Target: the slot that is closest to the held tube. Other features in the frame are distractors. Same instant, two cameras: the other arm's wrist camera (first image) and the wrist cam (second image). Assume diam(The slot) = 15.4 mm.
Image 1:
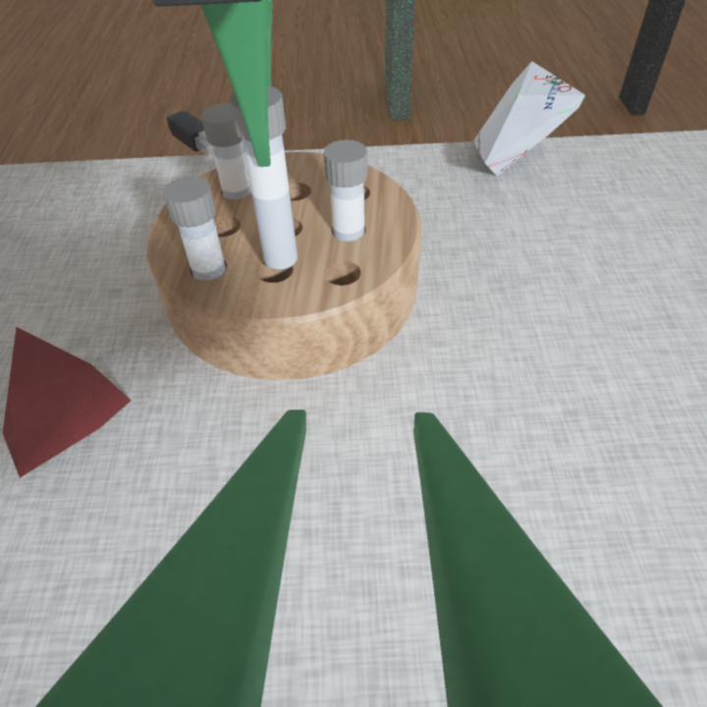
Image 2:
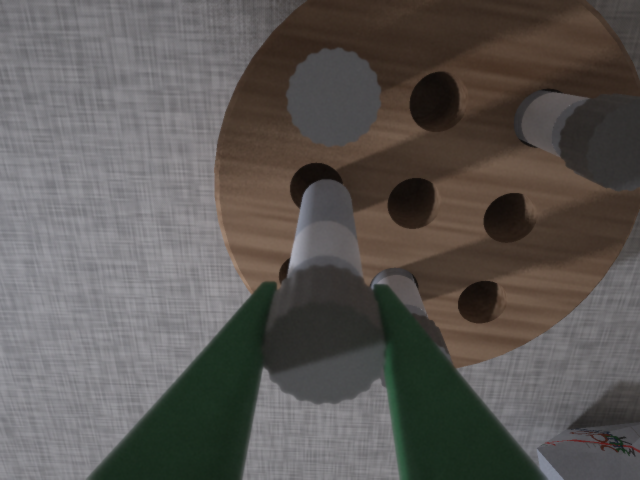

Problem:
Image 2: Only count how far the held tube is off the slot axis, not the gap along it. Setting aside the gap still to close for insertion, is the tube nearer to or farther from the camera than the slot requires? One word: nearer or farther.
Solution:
farther
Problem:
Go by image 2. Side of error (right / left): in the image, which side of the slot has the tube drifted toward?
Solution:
Right
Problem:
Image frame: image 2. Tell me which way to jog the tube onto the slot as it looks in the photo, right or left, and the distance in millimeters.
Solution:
Left, 3.0 millimeters
